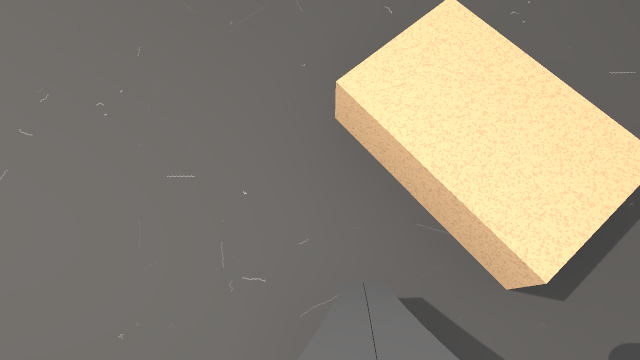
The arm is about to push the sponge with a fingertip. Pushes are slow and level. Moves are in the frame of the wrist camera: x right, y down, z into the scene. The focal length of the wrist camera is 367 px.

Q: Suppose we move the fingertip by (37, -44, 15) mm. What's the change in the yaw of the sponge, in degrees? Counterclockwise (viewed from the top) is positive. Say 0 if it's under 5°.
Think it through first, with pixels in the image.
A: The push goes from (362, 290) to (462, 151).
In the image, it goes mostly up.
The center of mass is at (477, 135). Projected to the push's height, it's at (483, 127).
The push's line passes through the center of mass.
Pushing up, through the center of mass, slides it with almost no turn.
Answer: 0

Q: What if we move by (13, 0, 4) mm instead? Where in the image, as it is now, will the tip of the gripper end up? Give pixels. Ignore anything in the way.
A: (402, 286)

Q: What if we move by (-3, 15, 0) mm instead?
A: (353, 337)
